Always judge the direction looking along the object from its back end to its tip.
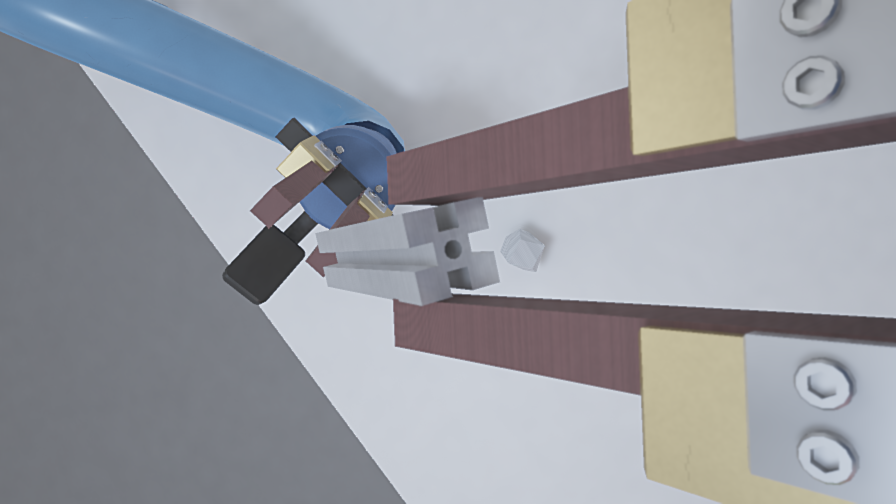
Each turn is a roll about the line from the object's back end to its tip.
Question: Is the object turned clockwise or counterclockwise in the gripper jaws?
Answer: counterclockwise
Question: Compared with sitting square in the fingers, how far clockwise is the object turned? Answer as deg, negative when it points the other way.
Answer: -11
